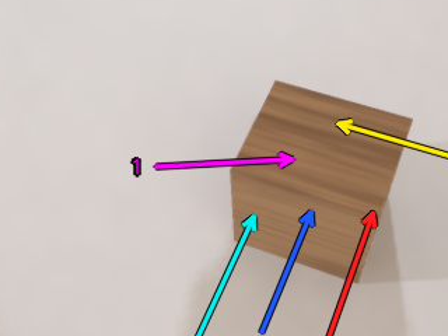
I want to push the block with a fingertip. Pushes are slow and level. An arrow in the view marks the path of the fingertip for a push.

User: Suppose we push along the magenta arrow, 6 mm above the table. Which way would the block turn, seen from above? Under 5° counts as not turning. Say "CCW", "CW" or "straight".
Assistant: CW
